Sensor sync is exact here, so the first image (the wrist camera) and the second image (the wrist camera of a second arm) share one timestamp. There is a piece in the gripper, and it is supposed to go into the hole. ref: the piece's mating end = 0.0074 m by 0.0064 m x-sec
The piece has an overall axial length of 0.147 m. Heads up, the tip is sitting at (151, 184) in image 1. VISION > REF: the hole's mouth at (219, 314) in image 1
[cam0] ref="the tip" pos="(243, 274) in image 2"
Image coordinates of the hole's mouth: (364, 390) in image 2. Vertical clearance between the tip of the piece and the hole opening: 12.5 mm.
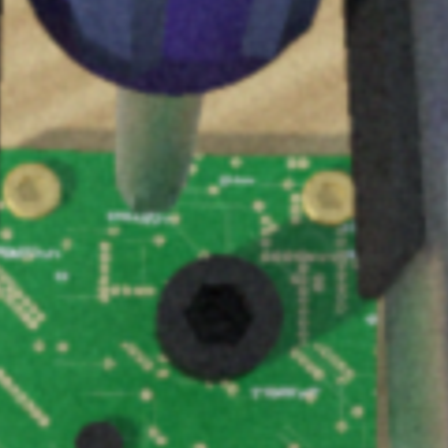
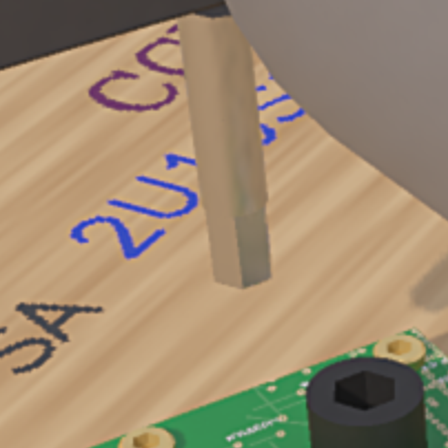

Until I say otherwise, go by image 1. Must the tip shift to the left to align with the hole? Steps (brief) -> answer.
Tip at (151, 184), hole at (219, 314)
Gap along the axis ≈ 12.5 mm
Pushed straight in, it lands at (148, 207)
Its miss has a component of 69.7 px to the left
Scale that way ≈ 9.22 px/mm
Offset = 69.7 / 9.22 = 7.6 mm
=> No

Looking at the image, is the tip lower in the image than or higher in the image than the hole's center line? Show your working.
Tip at (151, 184), hole at (219, 314)
Gap along the axis ≈ 12.5 mm
Pushed straight in, it lands at (148, 207)
Its miss has a component of 107.7 px toward the top of the picture
Scale that way ≈ 8.81 px/mm
Offset = 107.7 / 8.81 = 12.2 mm
=> Higher
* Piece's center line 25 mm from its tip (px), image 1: (156, 128)
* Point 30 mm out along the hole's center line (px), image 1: (238, 271)
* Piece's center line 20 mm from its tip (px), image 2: (225, 120)
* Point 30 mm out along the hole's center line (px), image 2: (346, 166)
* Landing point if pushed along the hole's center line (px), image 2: (254, 363)
